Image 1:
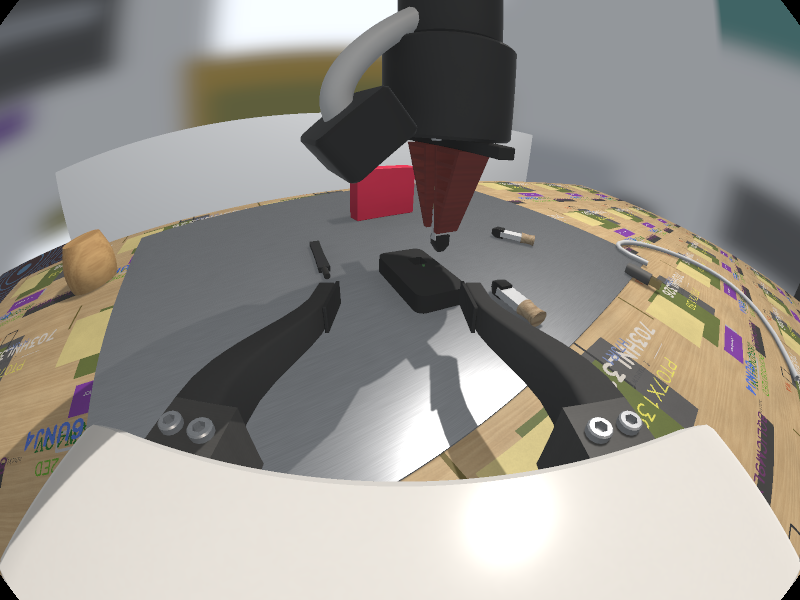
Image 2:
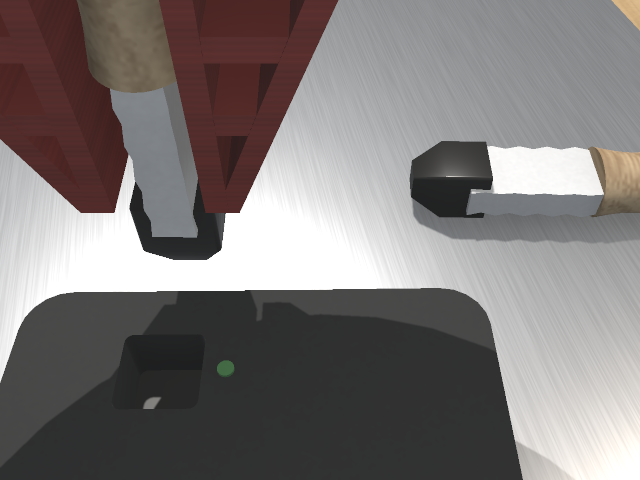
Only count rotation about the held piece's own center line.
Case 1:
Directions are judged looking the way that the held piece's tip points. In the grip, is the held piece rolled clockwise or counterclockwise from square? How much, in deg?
0°
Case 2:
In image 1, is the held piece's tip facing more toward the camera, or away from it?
away
